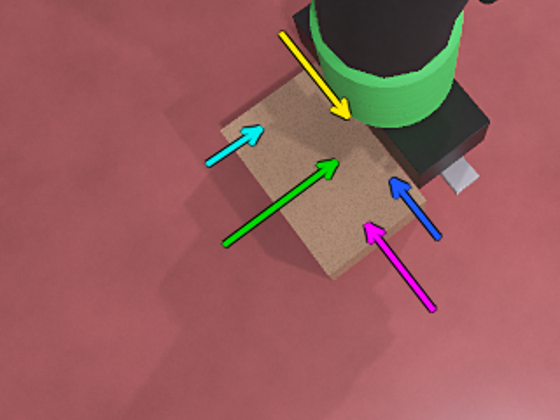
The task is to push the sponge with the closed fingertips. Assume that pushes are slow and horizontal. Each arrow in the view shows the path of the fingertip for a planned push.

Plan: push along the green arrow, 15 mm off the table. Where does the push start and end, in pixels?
From (225, 244) to (334, 162)

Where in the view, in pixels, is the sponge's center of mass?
(324, 171)

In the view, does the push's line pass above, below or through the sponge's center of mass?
Through it

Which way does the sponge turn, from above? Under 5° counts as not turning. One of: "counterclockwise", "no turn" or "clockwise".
no turn
